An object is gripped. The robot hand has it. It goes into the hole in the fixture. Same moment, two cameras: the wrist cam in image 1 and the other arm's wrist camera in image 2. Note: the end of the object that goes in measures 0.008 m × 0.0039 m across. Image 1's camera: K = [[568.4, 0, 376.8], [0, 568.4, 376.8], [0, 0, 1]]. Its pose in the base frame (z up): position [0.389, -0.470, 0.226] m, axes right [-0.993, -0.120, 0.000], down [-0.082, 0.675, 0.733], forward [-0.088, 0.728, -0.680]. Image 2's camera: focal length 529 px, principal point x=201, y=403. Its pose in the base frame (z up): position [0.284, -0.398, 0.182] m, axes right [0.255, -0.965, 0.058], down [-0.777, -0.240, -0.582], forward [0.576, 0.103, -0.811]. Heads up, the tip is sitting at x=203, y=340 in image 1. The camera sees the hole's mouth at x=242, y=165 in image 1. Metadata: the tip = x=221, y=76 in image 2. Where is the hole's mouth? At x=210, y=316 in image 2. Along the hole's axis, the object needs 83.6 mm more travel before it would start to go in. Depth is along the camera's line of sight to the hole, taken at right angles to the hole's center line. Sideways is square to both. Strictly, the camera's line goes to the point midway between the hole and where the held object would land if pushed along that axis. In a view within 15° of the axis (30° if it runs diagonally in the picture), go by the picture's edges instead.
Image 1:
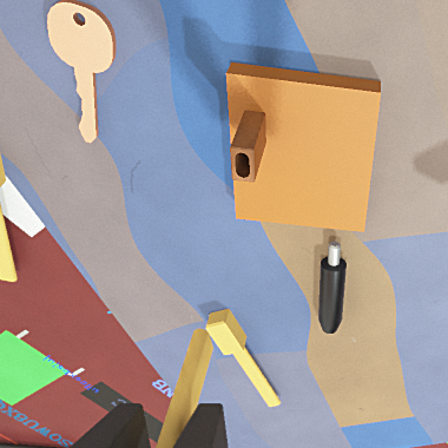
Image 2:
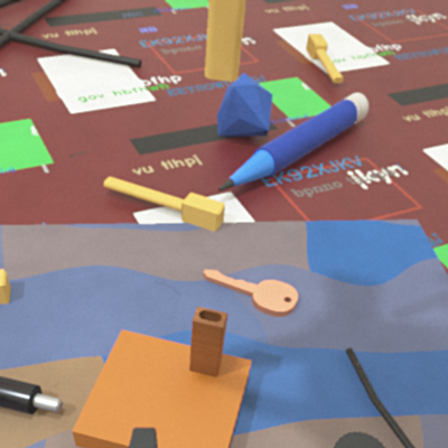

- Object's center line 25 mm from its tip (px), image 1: x=179, y=420
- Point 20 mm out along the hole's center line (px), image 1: x=232, y=195
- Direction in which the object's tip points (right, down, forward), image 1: [0.00, -0.73, 0.68]
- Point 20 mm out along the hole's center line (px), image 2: x=214, y=274
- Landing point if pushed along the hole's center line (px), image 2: x=201, y=321
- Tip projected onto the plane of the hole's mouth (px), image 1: x=253, y=173
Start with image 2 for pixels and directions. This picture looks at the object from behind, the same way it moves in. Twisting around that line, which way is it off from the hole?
Counterclockwise.
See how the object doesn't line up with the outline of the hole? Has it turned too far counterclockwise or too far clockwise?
counterclockwise
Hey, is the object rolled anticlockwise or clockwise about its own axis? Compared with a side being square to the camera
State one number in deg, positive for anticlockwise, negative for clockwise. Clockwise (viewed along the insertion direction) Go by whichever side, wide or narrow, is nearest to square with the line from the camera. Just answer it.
-5
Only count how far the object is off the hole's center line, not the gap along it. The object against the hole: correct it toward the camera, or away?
away
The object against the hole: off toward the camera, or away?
toward the camera
